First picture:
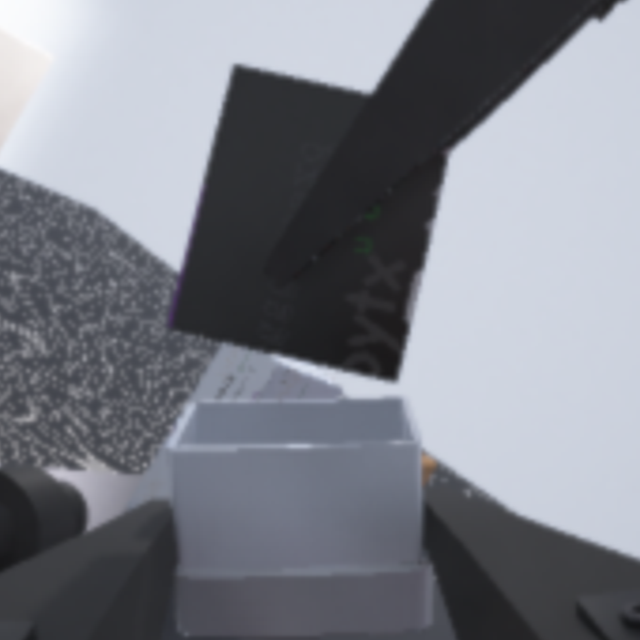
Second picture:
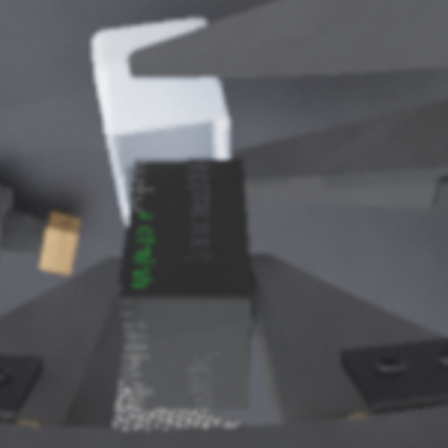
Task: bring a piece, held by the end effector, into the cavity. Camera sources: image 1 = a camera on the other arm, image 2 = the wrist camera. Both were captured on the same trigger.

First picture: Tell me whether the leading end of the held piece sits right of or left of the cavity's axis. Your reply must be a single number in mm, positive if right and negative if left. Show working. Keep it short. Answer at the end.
Leading end at (286, 352), cavity at (296, 421)
Gap along the axis ≈ 14.3 mm
Pushed straight in, it lands at (290, 425)
Its miss has a component of 6.1 px left
Scale that way ≈ 5.22 px/mm
Offset = 6.1 / 5.22 = 1.2 mm
So: -1.2
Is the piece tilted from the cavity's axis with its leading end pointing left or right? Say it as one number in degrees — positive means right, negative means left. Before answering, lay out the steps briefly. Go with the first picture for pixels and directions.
Leading end at (286, 352)
30 mm back along its center line: (323, 198)
If it were straight, that would be at (279, 193)
The difference has a component of 44.0 px right
At about 5.36 px/mm, that's 44.0 / 5.36 = 8.2 mm
Its tail end leans asin(8.2 / 30) = 16° that way, so its leading end points left
So: -16
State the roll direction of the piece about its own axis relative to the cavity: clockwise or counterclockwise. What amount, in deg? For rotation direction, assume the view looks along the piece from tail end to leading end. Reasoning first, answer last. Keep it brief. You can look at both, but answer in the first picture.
Across its leading end, its midline runs from (183, 327) to (391, 377)
Matched to the cavity, that would run from (182, 327) to (391, 377)
So it's rolled about 2° clockwise
So: 2° clockwise
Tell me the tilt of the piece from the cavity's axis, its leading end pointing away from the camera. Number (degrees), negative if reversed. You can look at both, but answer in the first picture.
-8
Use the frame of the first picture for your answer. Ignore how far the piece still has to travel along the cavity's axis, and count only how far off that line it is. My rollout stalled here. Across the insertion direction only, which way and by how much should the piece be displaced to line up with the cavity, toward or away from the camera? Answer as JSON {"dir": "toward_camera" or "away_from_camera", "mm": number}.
{"dir": "away_from_camera", "mm": 2.7}
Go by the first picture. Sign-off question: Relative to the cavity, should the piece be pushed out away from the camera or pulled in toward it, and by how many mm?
Out away from the camera, 2.7 mm
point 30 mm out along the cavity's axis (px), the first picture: (289, 268)
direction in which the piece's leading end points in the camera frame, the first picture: [-0.23, 0.97, -0.12]
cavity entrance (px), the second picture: (173, 176)
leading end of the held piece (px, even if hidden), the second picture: (191, 218)
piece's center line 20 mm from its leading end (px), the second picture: (190, 270)
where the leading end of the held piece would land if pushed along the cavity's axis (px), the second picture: (183, 177)
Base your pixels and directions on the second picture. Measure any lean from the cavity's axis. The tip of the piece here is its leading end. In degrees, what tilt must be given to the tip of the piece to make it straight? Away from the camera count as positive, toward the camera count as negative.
-16°
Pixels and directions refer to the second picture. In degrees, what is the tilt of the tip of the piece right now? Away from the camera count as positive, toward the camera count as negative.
+16°
